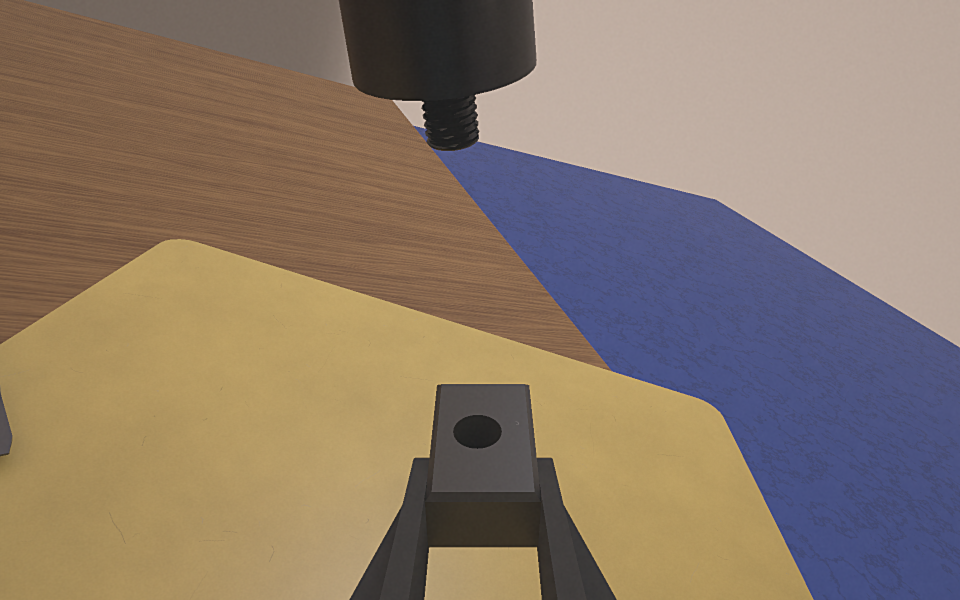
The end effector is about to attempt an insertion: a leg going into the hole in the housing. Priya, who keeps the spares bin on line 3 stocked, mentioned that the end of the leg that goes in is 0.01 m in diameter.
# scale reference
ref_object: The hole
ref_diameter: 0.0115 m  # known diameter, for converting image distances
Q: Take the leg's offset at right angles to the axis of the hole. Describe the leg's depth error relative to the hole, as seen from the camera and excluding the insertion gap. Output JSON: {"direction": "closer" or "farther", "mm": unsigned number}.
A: {"direction": "farther", "mm": 4.3}
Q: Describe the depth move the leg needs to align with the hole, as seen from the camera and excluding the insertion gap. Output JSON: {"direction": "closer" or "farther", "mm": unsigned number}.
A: {"direction": "closer", "mm": 4.3}
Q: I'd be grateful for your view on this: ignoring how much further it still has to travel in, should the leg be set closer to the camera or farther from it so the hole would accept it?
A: closer
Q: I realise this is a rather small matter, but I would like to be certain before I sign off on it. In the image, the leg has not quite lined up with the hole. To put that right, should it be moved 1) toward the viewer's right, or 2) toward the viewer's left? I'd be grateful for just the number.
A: 1
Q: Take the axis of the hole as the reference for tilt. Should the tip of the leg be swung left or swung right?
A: It should be swung left.
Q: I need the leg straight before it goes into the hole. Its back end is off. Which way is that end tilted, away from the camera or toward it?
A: Toward the camera.
